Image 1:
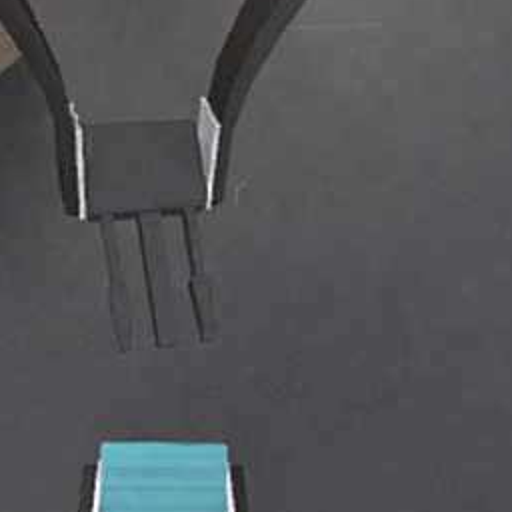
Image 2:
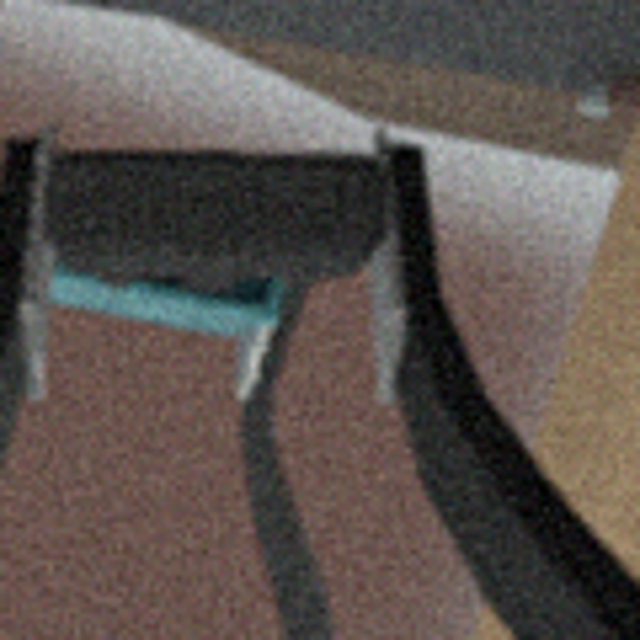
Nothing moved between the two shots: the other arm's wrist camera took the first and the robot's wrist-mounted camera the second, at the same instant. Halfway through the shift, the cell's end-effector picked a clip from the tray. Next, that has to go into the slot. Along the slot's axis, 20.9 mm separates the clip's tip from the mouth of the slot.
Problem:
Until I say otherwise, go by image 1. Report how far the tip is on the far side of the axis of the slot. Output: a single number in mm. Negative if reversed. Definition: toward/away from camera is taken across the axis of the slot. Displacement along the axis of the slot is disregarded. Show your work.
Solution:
Tip at [168, 345], slot at [164, 443]
Gap along the axis ≈ 20.9 mm
Pushed straight in, it lands at [166, 443]
Its miss has a component of 0.3 px closer to the camera
Scale that way ≈ 0.12 px/mm
Offset = 0.3 / 0.12 = 2.5 mm
=> -2.5

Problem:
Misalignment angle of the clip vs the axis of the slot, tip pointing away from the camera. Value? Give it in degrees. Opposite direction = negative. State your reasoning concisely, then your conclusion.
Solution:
Tip at [168, 345]
30 mm back along its center line: [146, 207]
If it were straight, that would be at [169, 207]
The difference has a component of 0.6 px closer to the camera
At about 1.5 px/mm, that's 0.6 / 1.5 = 0.4 mm
Its rear end leans asin(0.4 / 30) = 1° that way, so its tip points farther from the camera
=> 1

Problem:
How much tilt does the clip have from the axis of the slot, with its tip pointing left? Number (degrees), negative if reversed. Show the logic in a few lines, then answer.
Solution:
Tip at [168, 345]
30 mm back along its center line: [146, 207]
If it were straight, that would be at [169, 207]
The difference has a component of 23.1 px left
At about 4.67 px/mm, that's 23.1 / 4.67 = 4.9 mm
Its rear end leans asin(4.9 / 30) = 9° that way, so its tip points right
=> -9

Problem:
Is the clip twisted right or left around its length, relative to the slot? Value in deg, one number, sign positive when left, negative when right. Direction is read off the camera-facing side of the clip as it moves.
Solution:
-9

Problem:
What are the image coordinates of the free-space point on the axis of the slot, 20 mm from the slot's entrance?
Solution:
[165, 351]

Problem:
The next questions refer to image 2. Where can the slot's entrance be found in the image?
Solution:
[174, 260]

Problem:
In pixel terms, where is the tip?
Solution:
[207, 266]

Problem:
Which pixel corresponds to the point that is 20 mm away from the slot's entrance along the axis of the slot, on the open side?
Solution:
[205, 243]

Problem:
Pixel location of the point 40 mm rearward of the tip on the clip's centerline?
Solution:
[214, 213]

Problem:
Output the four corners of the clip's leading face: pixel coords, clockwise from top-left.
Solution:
[109, 240], [306, 243], [306, 293], [107, 290]

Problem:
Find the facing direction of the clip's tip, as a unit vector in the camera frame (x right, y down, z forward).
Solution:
[-0.04, 0.25, 0.97]

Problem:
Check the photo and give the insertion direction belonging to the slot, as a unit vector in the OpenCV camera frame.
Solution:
[-0.21, 0.23, 0.95]

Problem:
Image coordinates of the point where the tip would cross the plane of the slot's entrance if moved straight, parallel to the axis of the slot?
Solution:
[174, 282]

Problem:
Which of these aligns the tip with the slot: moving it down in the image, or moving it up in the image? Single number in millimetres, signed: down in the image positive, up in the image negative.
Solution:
-2.5

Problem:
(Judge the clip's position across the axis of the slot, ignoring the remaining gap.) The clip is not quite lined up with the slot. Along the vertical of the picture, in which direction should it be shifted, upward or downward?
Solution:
Upward
